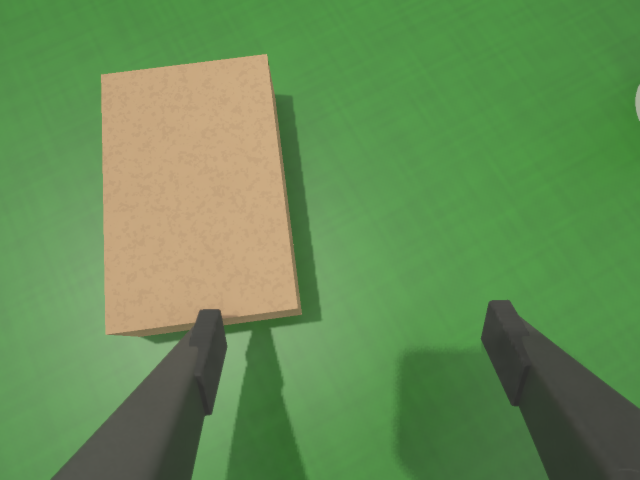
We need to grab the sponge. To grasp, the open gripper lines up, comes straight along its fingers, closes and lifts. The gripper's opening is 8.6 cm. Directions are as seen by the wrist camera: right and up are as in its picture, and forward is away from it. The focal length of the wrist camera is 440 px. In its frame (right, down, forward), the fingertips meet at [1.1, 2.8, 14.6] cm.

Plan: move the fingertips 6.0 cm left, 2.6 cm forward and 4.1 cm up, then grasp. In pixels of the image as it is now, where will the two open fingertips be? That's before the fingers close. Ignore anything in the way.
[86, 209] and [306, 202]

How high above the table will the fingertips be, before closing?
2.0 cm

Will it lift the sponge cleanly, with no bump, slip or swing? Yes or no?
Yes
